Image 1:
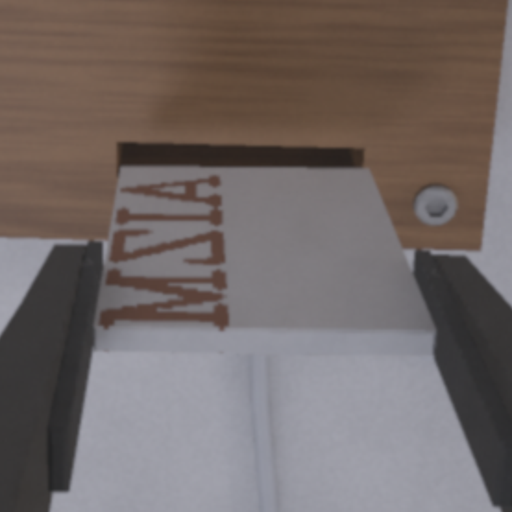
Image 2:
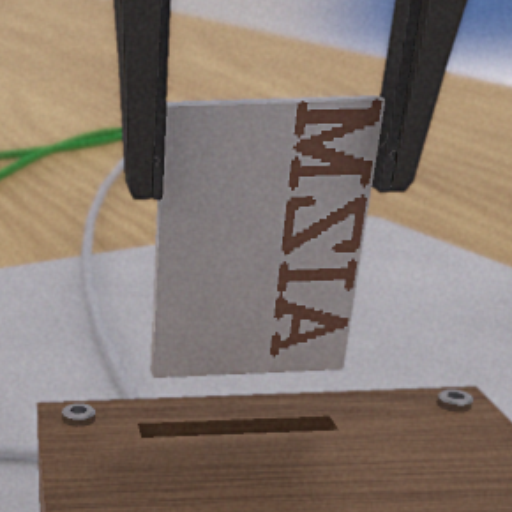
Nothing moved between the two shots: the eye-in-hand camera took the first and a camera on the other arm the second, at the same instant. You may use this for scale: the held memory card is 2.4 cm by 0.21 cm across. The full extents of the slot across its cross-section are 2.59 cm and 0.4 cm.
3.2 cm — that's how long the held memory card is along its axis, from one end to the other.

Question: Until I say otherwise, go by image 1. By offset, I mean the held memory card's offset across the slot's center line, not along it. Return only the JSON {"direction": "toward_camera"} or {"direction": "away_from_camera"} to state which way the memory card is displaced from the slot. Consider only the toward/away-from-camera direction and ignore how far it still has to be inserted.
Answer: {"direction": "toward_camera"}
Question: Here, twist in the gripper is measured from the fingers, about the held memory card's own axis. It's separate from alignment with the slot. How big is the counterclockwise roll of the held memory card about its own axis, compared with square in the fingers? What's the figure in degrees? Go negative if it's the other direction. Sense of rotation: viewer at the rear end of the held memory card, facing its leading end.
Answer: +1.1
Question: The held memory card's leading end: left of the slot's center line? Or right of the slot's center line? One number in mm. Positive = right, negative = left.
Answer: 0
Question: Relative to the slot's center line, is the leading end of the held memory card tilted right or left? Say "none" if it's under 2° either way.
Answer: none
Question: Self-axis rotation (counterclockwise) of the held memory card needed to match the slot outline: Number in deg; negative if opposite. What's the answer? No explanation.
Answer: -1.1
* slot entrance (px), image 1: (239, 162)
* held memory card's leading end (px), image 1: (244, 176)
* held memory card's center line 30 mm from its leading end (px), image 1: (262, 328)
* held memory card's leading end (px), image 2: (246, 370)
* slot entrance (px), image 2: (237, 426)
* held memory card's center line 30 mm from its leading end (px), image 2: (271, 119)
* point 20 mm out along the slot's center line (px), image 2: (251, 280)
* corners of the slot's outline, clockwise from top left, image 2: (137, 423), (329, 415), (339, 430), (141, 437)
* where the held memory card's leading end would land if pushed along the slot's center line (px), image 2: (240, 433)
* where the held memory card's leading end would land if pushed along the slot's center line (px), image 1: (240, 145)
